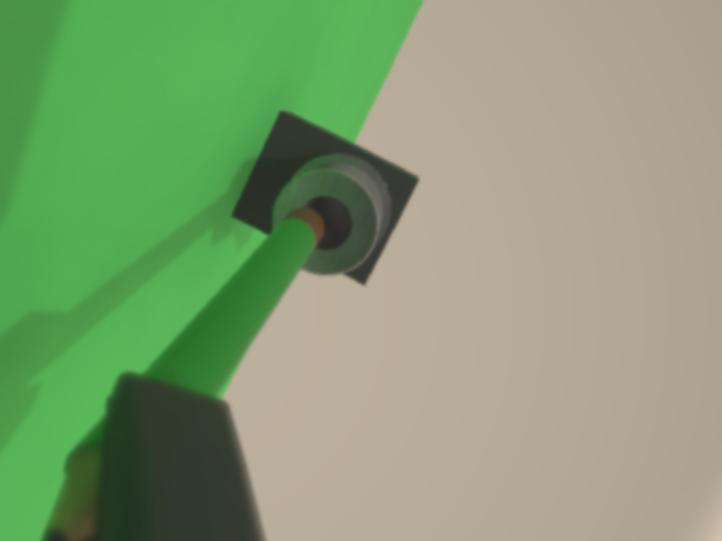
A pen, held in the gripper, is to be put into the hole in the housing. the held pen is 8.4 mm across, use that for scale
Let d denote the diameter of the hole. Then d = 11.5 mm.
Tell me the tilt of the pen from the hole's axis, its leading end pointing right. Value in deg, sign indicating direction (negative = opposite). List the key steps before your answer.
Leading end at (304, 226)
50 mm back along its center line: (238, 310)
If it were straight, that would be at (260, 271)
The difference has a component of 20.9 px left
At about 6.87 px/mm, that's 20.9 / 6.87 = 3.0 mm
Its back end leans asin(3.0 / 50) = 3° that way, so its leading end points right
Final answer: +3
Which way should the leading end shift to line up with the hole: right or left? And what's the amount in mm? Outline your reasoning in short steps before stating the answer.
Leading end at (304, 226), hole at (325, 223)
Gap along the axis ≈ 5.1 mm
Pushed straight in, it lands at (307, 222)
Its miss has a component of 17.3 px left
Scale that way ≈ 4.71 px/mm
Offset = 17.3 / 4.71 = 3.7 mm
Final answer: Right, 3.7 mm
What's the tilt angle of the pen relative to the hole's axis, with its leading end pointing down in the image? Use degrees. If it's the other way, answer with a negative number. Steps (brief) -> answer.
Leading end at (304, 226)
50 mm back along its center line: (238, 310)
If it were straight, that would be at (260, 271)
The difference has a component of 41.8 px down in the image
At about 6.83 px/mm, that's 41.8 / 6.83 = 6.1 mm
Its back end leans asin(6.1 / 50) = 7° that way, so its leading end points up in the image
Final answer: -7
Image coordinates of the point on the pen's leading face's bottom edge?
(304, 240)
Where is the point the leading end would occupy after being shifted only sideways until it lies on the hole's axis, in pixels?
(322, 226)
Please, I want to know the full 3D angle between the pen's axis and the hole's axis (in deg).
8°
